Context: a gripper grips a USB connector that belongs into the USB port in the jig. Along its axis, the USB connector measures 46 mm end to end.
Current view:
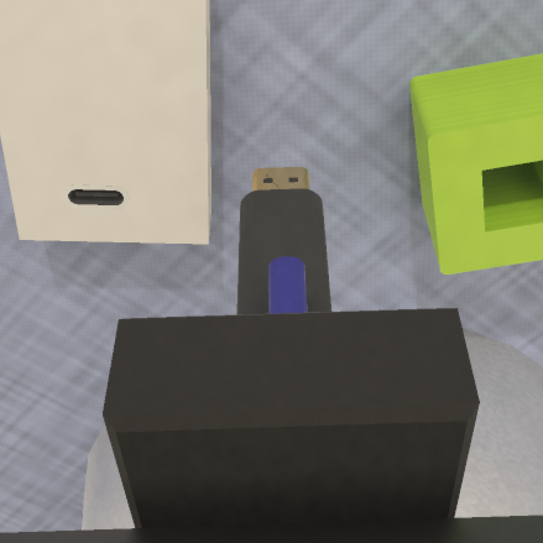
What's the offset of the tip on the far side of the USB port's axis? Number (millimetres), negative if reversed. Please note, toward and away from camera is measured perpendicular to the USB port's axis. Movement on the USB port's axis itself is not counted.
-12.3
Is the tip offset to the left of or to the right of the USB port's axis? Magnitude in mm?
right, 27.2 mm
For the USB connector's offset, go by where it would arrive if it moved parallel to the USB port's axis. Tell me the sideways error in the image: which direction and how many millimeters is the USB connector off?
Right, 27.2 mm
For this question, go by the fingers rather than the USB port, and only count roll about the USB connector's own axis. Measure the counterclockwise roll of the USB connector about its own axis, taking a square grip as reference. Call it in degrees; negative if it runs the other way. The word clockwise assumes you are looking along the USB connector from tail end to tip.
0
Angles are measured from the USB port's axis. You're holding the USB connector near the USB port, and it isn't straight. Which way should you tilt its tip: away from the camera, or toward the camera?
away
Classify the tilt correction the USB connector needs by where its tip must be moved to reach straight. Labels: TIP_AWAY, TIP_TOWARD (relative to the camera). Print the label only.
TIP_AWAY
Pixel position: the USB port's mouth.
(96, 197)
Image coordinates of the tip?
(280, 173)
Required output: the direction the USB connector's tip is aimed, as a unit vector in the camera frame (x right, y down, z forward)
[-0.02, -0.68, 0.74]
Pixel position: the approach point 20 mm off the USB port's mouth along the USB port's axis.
(73, 278)
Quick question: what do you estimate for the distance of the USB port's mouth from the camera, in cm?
13.5 cm
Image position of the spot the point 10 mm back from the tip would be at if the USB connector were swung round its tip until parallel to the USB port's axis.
(281, 211)
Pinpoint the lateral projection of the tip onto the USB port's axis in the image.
(91, 215)
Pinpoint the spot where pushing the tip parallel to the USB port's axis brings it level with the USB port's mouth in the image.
(279, 155)
